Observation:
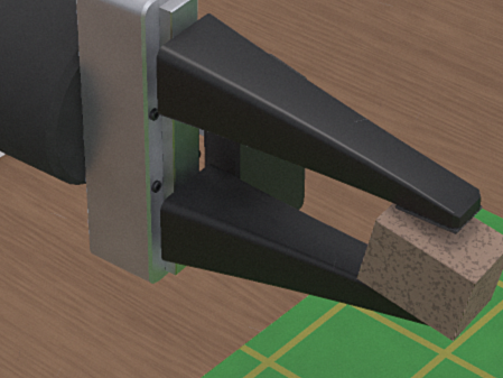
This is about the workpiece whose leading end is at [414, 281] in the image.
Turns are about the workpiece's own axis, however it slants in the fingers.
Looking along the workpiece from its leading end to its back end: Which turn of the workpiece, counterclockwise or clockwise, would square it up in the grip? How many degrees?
12° counterclockwise
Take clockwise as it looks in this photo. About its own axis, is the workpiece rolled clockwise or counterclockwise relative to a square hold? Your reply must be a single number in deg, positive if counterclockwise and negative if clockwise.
-12
